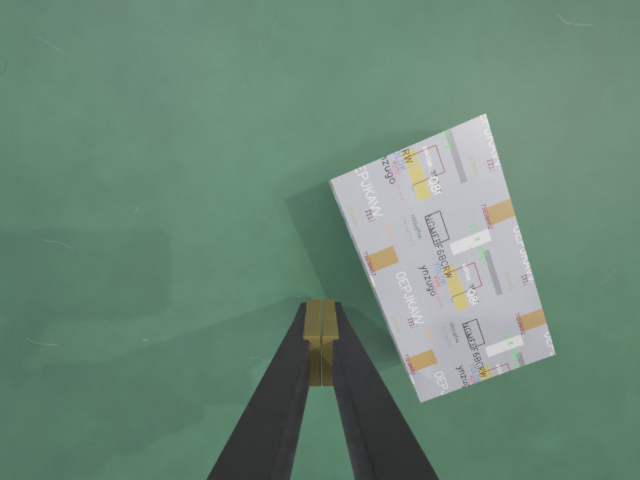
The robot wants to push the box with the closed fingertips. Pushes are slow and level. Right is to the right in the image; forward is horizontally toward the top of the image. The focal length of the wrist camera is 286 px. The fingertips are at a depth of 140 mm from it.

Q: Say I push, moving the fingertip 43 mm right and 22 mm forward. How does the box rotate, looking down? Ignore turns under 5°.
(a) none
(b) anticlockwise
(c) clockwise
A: a
